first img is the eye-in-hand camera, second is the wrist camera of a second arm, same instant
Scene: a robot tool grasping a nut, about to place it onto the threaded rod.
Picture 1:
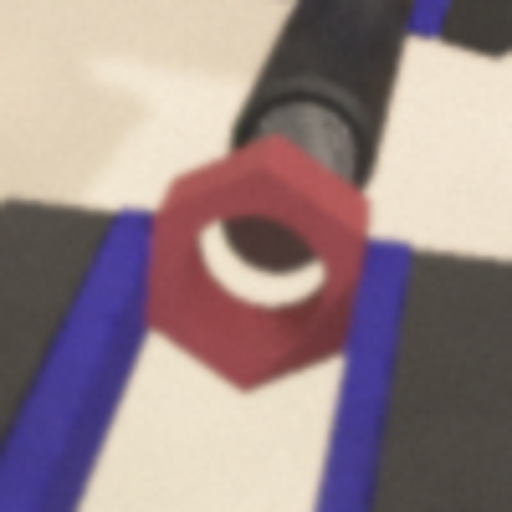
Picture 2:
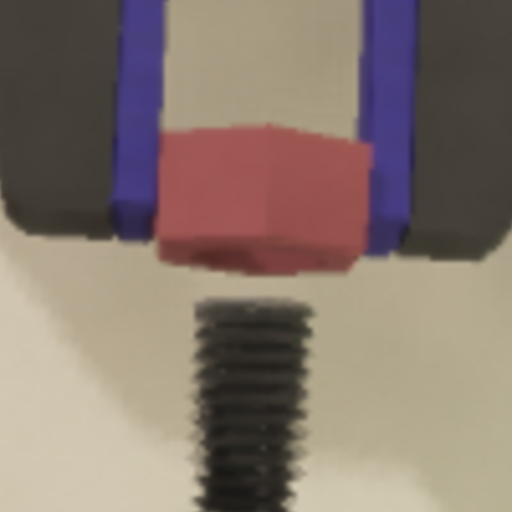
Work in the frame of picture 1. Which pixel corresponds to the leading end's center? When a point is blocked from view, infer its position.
(268, 240)
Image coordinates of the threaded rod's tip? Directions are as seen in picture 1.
(276, 222)
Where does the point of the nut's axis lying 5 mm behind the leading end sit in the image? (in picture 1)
(253, 281)
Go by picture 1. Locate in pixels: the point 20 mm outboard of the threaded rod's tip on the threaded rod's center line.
(207, 408)
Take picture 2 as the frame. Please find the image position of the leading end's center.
(257, 260)
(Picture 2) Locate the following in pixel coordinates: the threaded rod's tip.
(254, 304)
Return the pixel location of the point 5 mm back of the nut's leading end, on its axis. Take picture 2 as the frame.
(262, 153)
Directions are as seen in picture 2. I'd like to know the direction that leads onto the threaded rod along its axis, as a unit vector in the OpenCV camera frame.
[-0.05, 1.00, 0.06]
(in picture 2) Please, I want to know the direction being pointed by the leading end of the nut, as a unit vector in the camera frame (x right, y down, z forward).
[-0.05, 1.00, 0.06]
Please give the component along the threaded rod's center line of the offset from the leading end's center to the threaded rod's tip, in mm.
2.1
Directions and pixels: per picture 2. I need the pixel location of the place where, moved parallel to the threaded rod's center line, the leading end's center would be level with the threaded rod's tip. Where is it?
(255, 305)
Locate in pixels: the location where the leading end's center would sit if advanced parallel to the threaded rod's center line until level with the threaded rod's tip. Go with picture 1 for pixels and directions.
(274, 225)
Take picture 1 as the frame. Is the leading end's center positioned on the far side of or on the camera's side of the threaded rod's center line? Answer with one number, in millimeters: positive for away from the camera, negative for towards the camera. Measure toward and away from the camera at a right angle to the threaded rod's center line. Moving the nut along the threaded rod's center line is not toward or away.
0.2
